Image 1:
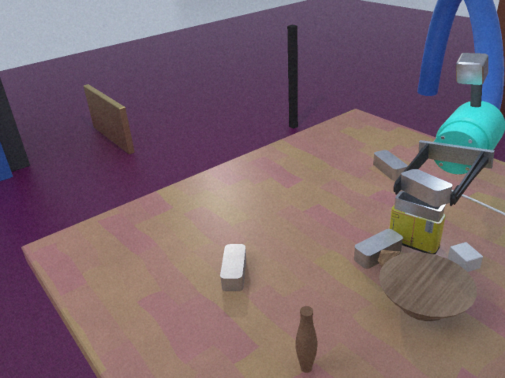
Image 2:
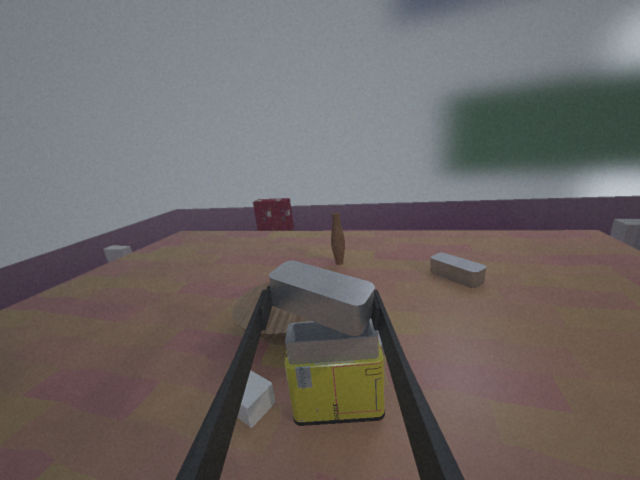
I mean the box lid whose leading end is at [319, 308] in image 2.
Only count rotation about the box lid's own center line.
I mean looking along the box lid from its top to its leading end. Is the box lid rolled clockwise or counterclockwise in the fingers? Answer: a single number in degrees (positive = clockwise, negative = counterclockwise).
28.4
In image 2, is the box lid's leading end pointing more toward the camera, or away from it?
away
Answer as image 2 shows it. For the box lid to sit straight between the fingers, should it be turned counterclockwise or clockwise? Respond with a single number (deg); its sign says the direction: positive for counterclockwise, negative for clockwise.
28.4
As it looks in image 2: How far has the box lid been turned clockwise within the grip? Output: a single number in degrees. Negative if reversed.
28.4
